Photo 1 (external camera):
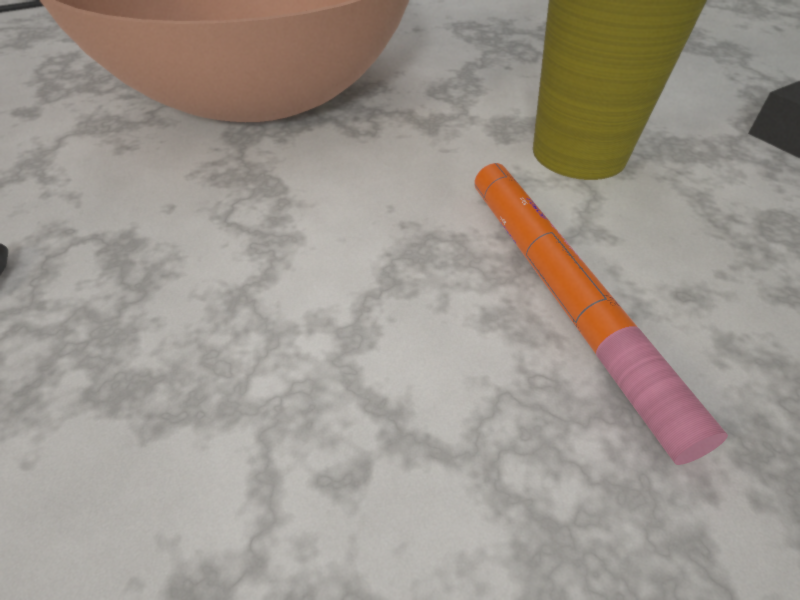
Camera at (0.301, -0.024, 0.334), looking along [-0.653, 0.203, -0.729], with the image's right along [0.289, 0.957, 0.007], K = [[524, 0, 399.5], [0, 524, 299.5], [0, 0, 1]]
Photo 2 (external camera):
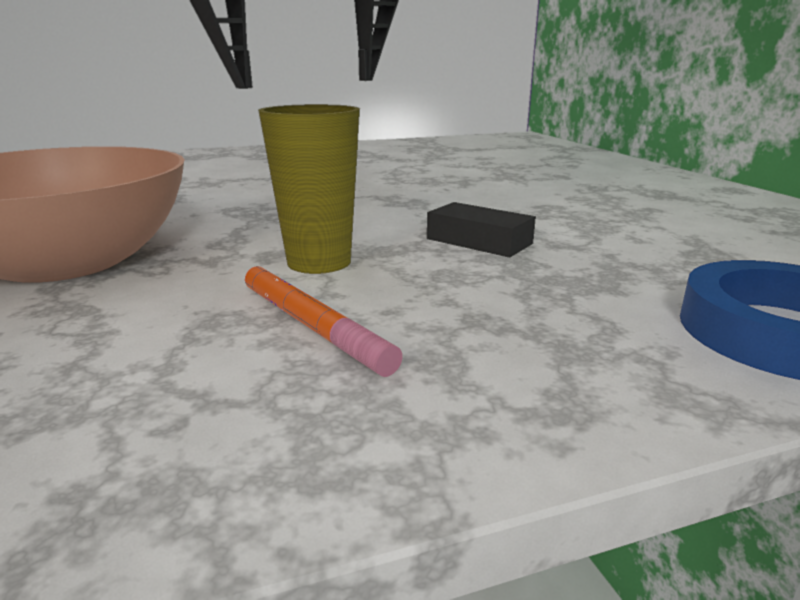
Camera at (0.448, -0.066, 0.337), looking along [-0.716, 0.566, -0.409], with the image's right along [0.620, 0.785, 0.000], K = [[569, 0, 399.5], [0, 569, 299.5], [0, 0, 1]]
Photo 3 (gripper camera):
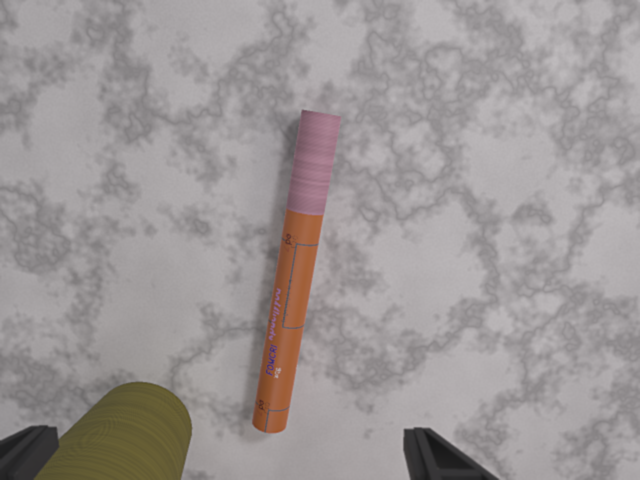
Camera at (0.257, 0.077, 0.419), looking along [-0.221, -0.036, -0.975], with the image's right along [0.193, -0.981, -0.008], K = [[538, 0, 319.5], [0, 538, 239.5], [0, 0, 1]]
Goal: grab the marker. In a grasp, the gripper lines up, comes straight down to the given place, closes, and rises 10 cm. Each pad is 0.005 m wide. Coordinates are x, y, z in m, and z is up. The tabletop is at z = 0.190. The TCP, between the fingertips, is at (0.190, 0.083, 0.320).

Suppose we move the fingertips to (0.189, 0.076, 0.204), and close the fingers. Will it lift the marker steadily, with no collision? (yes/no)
no

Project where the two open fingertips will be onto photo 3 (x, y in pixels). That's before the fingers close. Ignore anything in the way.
(209, 281) and (379, 281)

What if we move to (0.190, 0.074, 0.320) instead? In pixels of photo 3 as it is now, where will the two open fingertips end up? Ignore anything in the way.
(103, 443) and (445, 445)
